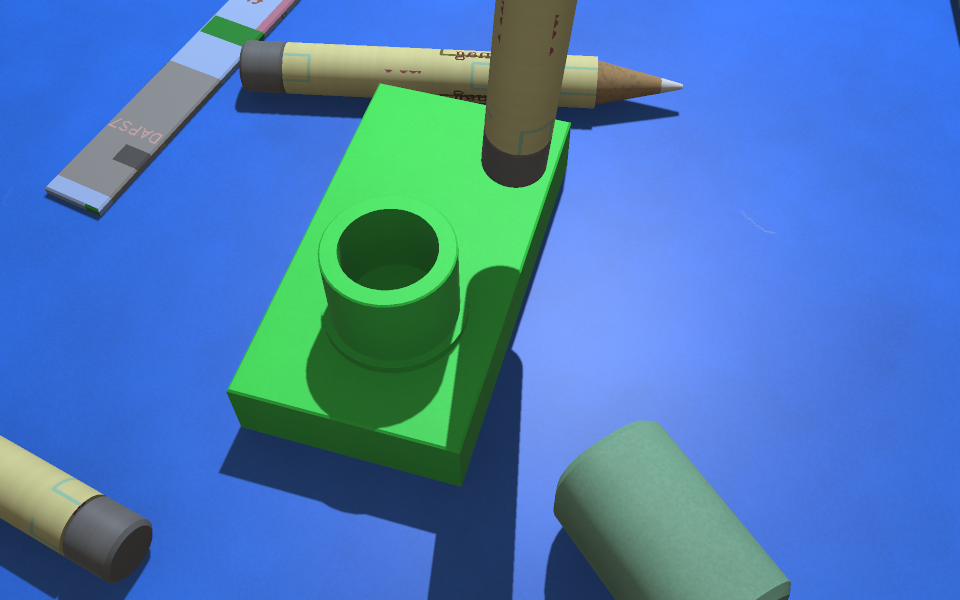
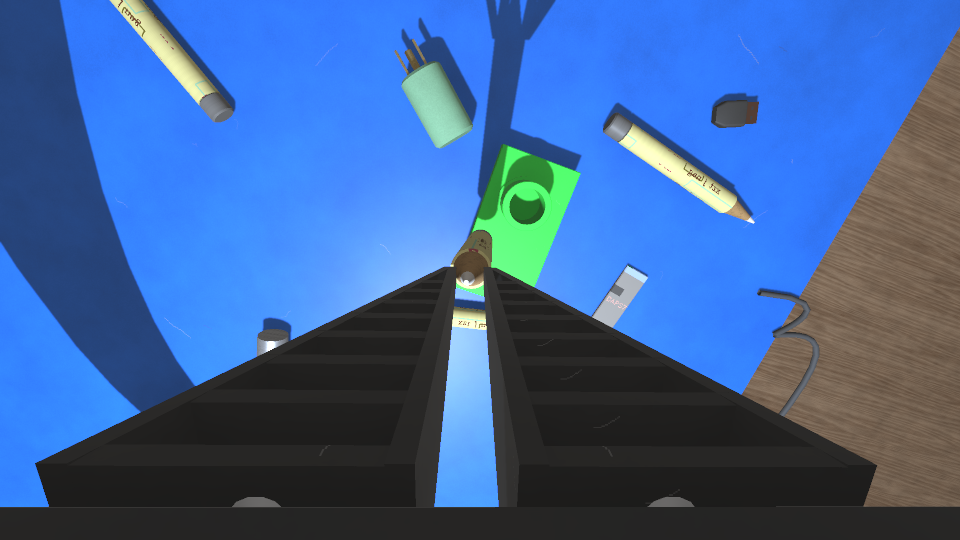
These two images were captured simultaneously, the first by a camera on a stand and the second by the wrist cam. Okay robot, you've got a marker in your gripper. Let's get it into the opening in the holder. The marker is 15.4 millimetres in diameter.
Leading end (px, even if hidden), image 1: (513, 163)
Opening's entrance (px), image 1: (387, 248)
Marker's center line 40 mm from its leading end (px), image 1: (530, 42)
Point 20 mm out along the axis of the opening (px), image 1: (380, 189)
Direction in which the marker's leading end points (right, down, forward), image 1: [-0.05, 0.48, 0.87]
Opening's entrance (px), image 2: (527, 206)
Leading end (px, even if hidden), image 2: (480, 241)
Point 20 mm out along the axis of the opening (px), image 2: (531, 210)
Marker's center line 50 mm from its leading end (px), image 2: (477, 250)
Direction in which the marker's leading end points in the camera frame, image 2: [0.03, -0.17, 0.99]
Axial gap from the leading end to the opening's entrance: 2.3 mm
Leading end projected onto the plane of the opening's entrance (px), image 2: (480, 240)
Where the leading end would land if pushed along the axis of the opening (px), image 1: (513, 169)
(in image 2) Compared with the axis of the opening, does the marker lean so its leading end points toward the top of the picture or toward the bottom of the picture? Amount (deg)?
Down, 6 degrees
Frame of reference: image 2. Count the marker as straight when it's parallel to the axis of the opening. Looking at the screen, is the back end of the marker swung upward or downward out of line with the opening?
upward
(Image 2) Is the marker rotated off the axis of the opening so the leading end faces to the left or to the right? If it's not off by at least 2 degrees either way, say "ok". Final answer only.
Right
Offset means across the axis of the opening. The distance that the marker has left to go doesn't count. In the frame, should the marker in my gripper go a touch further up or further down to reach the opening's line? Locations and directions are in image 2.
up
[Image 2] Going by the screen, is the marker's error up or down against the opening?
The error is down on the screen.
